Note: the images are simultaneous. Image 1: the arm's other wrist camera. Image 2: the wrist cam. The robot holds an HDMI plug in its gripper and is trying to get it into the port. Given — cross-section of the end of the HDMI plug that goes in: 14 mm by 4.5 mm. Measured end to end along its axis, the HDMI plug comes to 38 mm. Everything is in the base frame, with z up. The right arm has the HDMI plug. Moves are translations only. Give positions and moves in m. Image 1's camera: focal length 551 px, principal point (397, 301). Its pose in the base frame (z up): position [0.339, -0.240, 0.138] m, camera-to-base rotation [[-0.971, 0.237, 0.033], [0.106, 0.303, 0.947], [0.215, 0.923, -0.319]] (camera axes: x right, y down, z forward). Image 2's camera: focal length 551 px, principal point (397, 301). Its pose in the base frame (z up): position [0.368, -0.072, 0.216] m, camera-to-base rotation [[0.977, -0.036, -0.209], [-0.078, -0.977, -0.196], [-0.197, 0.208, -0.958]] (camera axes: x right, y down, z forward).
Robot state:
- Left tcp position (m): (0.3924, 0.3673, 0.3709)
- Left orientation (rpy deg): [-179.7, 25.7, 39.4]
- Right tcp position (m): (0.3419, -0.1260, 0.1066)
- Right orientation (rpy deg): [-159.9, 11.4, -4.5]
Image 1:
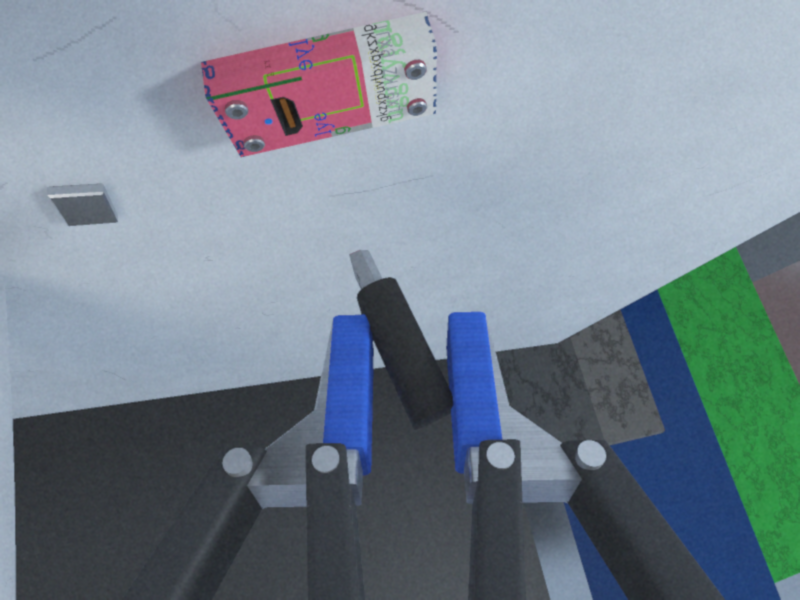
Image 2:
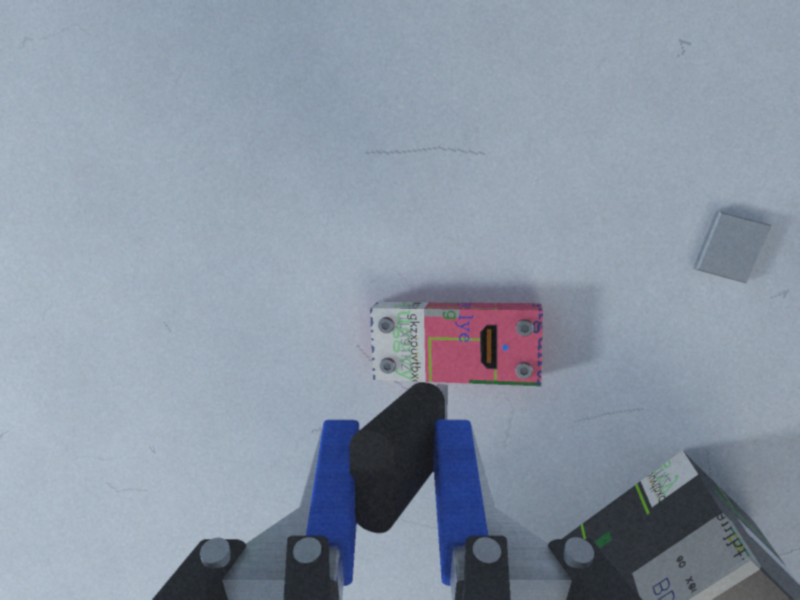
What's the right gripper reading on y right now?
-0.1260 m
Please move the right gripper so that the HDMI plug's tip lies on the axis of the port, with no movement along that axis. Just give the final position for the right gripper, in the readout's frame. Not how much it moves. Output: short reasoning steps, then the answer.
Now at (0.3419, -0.1260, 0.1066)
Move by (0.0106, 0.0025, 0.0000)
x: 0.3419 + 0.0106 = 0.3525
y: -0.1260 + 0.0025 = -0.1235
z: 0.1066 + 0.0000 = 0.1066
Answer: (0.3525, -0.1235, 0.1066)
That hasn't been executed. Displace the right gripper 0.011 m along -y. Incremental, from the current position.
(0.0000, -0.0110, 0.0000)
